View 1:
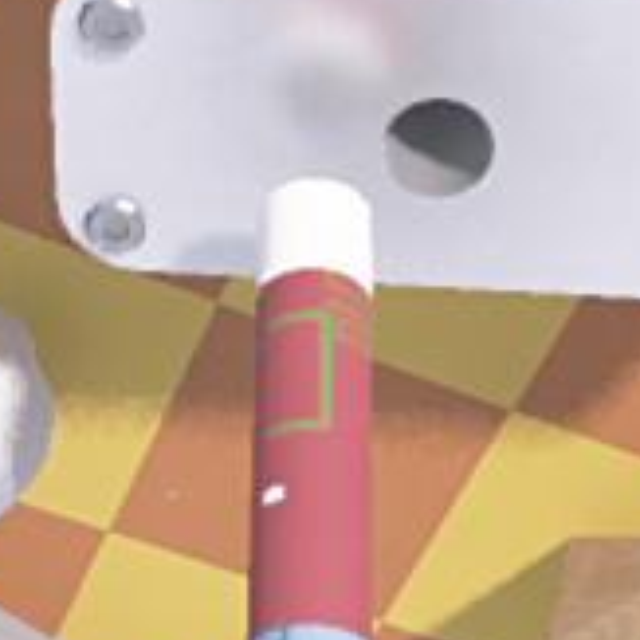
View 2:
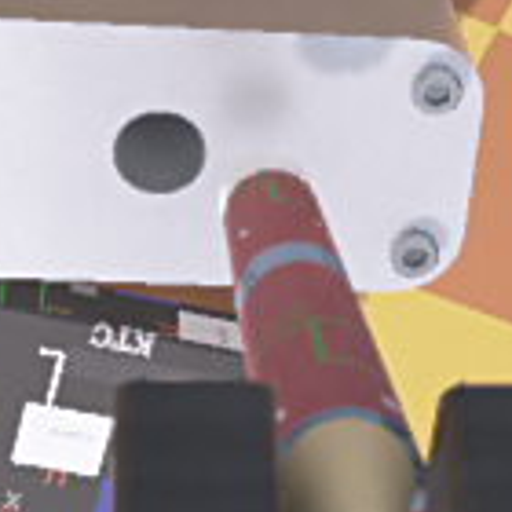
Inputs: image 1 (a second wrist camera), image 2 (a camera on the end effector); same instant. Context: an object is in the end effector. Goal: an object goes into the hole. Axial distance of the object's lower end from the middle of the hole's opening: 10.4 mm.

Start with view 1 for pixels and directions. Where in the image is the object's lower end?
(314, 209)
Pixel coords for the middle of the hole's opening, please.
(438, 148)
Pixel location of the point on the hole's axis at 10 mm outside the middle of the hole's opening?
(440, 206)
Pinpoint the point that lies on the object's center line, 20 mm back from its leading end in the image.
(312, 396)
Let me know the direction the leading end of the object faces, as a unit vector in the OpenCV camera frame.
[-0.01, -0.84, 0.54]
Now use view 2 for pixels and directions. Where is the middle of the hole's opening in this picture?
(159, 153)
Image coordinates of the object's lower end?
(266, 197)
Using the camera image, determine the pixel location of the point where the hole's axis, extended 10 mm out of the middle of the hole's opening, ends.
(160, 197)
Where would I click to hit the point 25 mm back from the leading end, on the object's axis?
(280, 249)
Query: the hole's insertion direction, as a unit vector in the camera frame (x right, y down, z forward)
[-0.07, -0.51, 0.86]
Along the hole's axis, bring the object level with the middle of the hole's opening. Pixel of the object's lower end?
(260, 151)
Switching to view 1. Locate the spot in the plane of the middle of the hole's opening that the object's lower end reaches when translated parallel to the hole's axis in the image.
(316, 148)
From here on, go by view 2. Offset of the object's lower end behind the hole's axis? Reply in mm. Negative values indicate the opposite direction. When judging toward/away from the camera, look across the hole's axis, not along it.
0.8
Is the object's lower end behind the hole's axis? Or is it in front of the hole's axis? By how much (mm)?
Behind, 0.8 mm
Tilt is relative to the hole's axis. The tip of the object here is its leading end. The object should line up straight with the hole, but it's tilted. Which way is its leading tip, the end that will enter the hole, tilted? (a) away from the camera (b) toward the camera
a
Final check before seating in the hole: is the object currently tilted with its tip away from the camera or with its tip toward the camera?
It is tilted with its tip 18° away from the camera.
